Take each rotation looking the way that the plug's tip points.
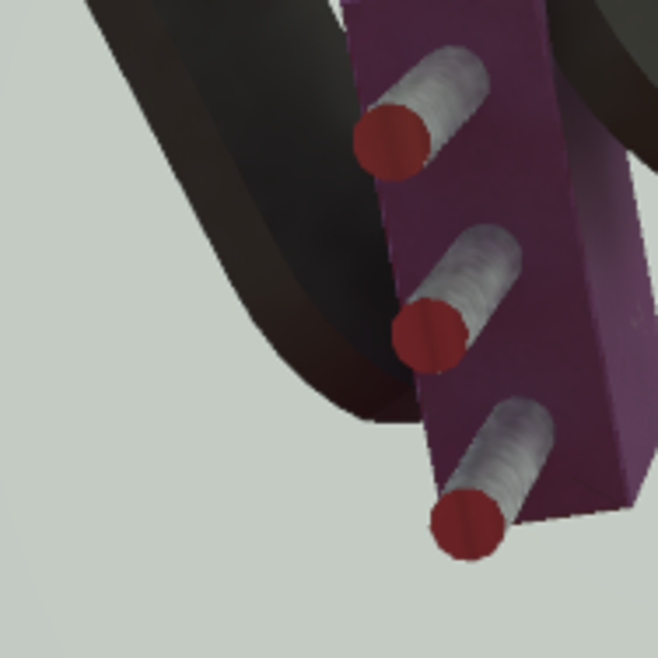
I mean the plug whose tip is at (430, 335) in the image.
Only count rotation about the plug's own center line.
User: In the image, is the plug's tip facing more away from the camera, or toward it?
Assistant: toward
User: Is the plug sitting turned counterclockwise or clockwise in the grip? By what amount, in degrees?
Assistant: 29 degrees counterclockwise
